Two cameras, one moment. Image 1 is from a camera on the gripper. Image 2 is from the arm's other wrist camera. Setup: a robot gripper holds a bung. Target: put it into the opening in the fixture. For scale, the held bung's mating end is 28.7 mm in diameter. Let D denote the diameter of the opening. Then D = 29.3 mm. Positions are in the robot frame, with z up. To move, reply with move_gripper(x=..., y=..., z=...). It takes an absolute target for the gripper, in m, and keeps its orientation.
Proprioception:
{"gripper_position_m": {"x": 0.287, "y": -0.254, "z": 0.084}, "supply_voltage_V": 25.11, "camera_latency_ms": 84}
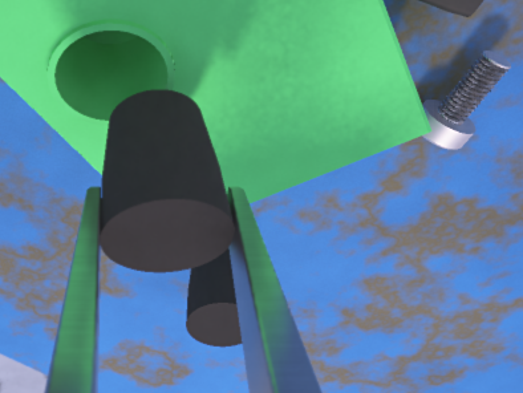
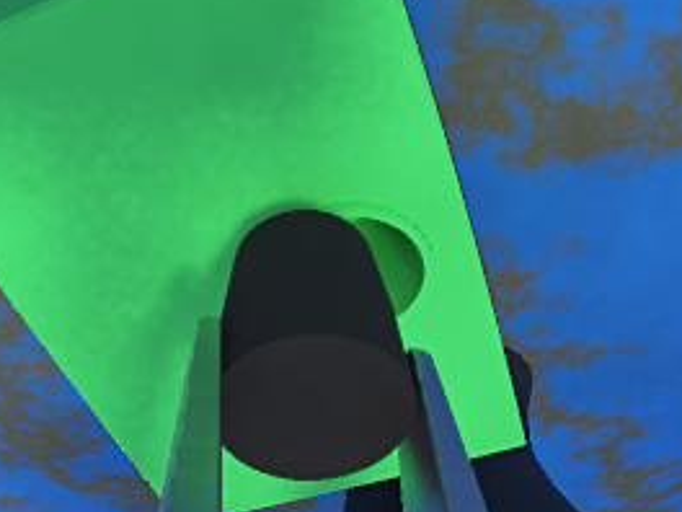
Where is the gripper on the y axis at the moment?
-0.254 m

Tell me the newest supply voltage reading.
25.11 V
